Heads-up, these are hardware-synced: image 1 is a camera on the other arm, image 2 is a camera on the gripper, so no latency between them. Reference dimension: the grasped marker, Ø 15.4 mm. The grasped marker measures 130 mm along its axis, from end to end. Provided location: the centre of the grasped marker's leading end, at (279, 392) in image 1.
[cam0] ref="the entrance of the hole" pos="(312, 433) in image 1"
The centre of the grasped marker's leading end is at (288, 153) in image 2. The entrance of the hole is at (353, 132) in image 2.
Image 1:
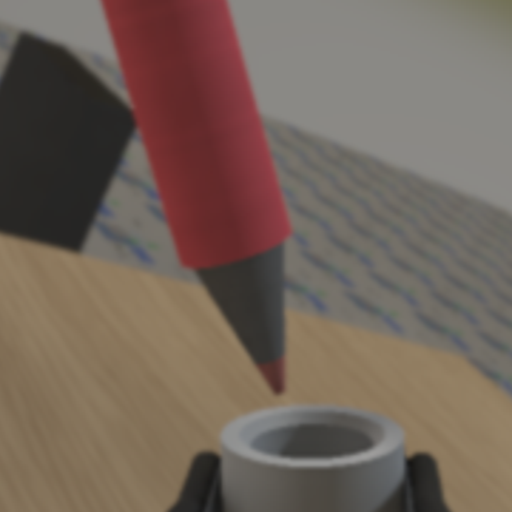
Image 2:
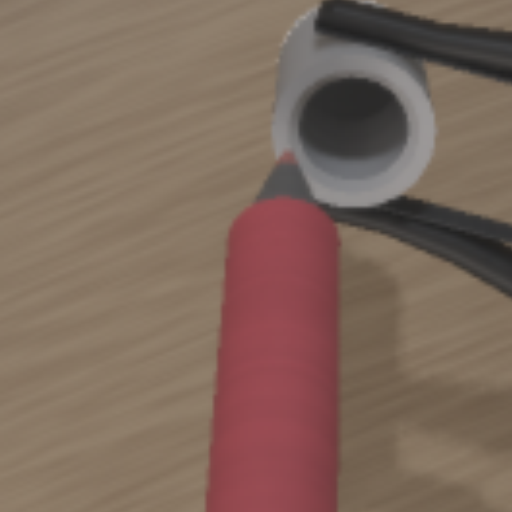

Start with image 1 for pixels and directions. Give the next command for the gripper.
Tilt the grasped marker's back end 15.2° to the right and 2.7° further from the camera, pivoting on its leading end. Move the grasped marker 4 mm to the right and 9 mm nearer to the camera. Then push it straight in.

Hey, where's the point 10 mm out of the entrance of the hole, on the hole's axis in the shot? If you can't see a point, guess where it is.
(312, 359)

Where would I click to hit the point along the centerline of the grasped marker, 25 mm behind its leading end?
(227, 219)

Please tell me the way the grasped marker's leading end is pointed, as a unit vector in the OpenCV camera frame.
[0.25, 0.89, 0.38]

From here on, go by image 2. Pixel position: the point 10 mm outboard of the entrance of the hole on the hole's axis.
(354, 155)

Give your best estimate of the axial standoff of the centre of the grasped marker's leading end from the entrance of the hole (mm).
3

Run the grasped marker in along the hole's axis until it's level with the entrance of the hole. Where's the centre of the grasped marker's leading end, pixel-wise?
(288, 147)

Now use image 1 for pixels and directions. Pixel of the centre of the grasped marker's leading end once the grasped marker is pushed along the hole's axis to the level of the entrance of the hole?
(280, 412)

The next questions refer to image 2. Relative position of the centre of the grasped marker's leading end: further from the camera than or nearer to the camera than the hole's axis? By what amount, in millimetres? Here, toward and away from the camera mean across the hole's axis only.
3 mm further

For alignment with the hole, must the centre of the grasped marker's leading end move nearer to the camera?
yes
